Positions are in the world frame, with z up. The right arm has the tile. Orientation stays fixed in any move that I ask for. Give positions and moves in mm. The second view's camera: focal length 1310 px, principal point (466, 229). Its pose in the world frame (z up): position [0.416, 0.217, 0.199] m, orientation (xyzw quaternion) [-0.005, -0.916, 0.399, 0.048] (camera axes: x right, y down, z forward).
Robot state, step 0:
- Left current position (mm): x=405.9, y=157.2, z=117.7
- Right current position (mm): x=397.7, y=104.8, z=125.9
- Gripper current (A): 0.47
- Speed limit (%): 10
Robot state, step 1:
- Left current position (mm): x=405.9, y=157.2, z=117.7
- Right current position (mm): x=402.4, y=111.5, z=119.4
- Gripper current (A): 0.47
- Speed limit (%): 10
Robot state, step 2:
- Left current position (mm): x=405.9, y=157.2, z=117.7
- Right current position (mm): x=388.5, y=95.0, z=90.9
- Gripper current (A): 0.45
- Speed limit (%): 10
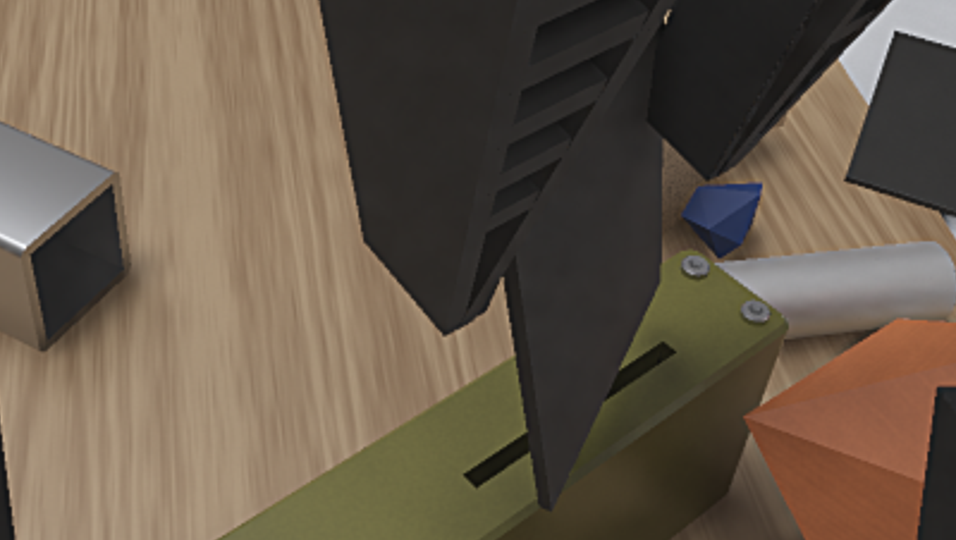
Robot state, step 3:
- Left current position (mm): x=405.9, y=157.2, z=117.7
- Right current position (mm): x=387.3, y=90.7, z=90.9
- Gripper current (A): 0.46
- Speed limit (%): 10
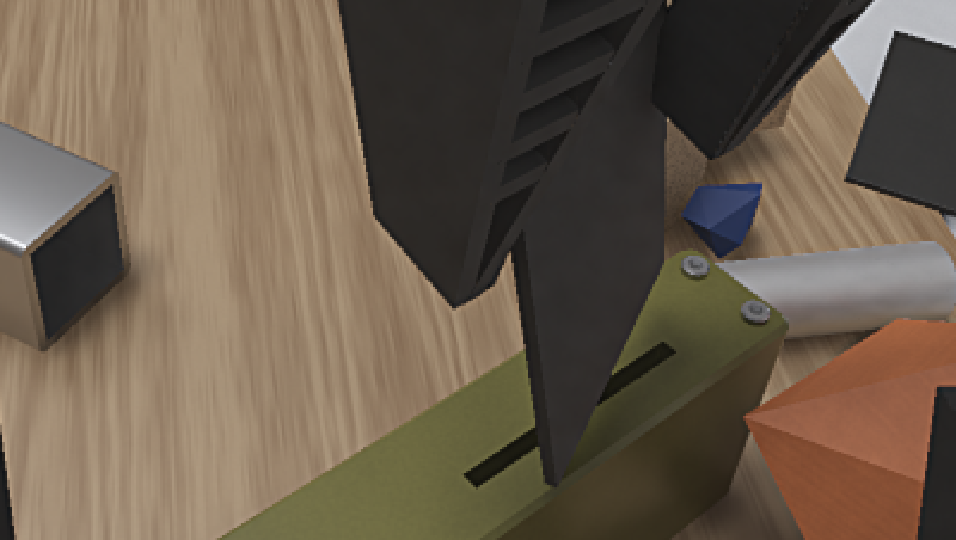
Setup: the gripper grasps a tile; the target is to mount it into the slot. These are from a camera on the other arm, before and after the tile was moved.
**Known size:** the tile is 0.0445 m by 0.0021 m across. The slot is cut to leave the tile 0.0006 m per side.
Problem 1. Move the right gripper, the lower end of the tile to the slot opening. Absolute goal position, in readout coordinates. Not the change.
x=391.8, y=93.8, z=84.1
